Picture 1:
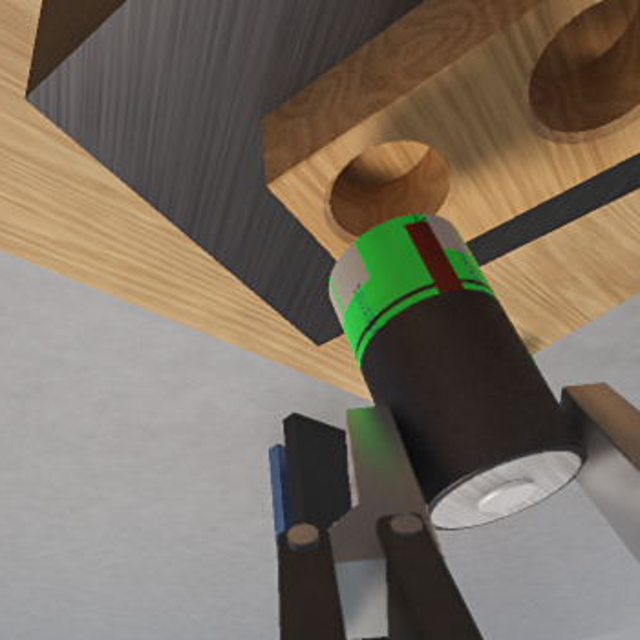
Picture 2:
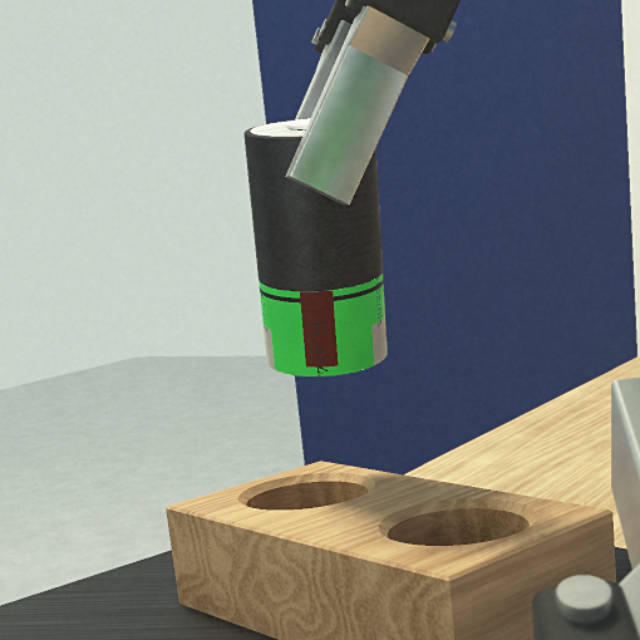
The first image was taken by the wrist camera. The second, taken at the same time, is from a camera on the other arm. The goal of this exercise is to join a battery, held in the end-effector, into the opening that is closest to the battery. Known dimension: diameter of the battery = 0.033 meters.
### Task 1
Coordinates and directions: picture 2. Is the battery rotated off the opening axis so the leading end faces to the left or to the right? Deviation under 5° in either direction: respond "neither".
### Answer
neither
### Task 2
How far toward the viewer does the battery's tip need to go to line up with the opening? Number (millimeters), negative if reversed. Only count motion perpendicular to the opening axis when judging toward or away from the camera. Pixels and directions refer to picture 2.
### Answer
7
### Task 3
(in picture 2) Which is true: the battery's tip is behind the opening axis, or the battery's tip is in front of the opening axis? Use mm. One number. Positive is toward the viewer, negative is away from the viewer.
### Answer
-7
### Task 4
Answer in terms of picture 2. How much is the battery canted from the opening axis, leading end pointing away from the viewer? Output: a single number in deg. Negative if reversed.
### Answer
11
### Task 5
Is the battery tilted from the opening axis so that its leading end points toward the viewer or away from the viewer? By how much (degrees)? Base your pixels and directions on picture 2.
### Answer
Away, 11°
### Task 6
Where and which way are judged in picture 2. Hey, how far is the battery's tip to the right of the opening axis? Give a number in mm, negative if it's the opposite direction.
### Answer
10
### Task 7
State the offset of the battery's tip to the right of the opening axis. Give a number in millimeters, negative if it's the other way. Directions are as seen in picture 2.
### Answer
10
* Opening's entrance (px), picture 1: [390, 199]
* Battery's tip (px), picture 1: [394, 269]
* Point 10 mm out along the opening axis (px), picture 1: [396, 225]
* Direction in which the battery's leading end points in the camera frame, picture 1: [-0.26, -0.83, 0.49]
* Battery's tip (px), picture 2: [327, 356]
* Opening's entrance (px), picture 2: [306, 490]
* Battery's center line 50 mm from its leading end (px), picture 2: [312, 171]
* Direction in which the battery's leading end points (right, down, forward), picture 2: [0.06, 0.92, 0.40]
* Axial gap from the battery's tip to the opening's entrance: 35 mm
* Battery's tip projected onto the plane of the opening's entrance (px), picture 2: [340, 480]
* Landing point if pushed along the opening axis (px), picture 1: [372, 170]
